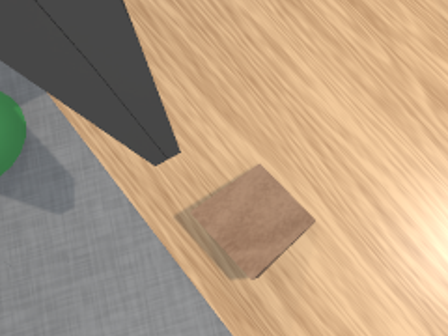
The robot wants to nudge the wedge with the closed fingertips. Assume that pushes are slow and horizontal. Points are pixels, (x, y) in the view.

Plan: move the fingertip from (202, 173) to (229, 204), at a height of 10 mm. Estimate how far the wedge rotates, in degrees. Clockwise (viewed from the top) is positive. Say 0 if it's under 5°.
0
